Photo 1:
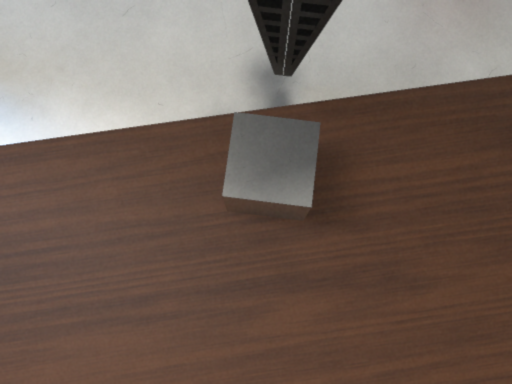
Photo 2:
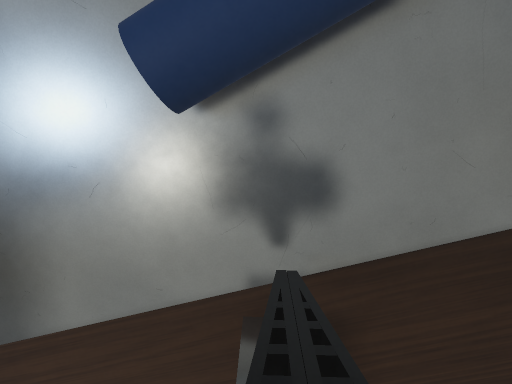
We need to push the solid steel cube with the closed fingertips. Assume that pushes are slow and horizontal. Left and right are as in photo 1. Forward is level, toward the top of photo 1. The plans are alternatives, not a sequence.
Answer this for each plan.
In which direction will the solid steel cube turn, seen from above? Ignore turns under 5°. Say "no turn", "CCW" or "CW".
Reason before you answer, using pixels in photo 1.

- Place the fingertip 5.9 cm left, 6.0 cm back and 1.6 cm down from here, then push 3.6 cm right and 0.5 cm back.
Center of mass: [270, 169]
Path: [164, 193] to [236, 202]
Looking along the push, its line passes 1.5 cm right of the center of mass.
Pushing on the right turns it counterclockwise.
Answer: CCW

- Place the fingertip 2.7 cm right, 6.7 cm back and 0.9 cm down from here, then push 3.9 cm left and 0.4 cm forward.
Center of mass: [270, 169]
Path: [341, 203] to [261, 194]
Looking along the push, its line passes 1.1 cm left of the center of mass.
Pushing on the left turns it clockwise.
Answer: CW

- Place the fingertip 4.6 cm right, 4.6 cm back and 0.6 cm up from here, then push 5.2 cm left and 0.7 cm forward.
Center of mass: [270, 169]
Path: [385, 152] to [273, 138]
Looking along the push, its line passes 1.3 cm right of the center of mass.
Pushing on the right turns it counterclockwise.
Answer: CCW

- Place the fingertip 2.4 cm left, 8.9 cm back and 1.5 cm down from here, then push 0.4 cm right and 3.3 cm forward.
Center of mass: [270, 169]
Path: [235, 251] to [244, 185]
Looking along the push, its line passes 1.2 cm left of the center of mass.
Pushing on the left turns it clockwise.
Answer: CW

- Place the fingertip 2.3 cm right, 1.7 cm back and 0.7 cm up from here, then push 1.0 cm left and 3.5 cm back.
Center of mass: [270, 169]
Path: [334, 93] to [313, 165]
Looking along the push, its line passes 1.9 cm left of the center of mass.
Pushing on the left turns it clockwise.
Answer: CW

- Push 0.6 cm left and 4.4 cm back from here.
Center of mass: [270, 169]
Path: [284, 66] to [273, 152]
The line of the push goes through the center of mass.
That leaves almost no lever to turn it.
Answer: no turn
